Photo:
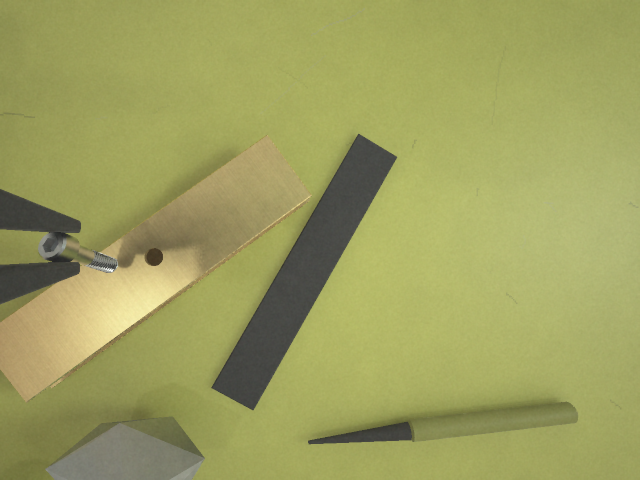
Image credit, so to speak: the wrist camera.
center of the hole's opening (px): (153, 257)
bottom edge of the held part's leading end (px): (110, 273)
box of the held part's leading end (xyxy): [103, 258, 118, 273]
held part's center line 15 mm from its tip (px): (79, 254)
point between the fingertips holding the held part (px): (69, 247)
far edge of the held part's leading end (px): (103, 266)
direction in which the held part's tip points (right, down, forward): [0.13, 0.31, 0.94]
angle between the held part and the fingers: 19°
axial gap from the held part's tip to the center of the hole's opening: 5.5 mm
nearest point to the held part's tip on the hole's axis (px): (148, 257)
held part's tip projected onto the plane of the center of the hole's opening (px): (118, 264)
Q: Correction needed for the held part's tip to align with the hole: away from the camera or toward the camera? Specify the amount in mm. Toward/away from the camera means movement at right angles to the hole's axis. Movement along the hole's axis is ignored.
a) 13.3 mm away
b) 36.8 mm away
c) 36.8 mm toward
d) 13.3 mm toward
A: d
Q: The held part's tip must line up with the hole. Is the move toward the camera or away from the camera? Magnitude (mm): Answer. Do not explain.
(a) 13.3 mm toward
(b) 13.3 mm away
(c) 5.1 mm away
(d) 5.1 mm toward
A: a
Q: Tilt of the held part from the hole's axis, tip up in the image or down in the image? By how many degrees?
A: 18° down
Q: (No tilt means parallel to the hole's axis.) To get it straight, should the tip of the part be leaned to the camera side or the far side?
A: Lean it 11° to the far side.
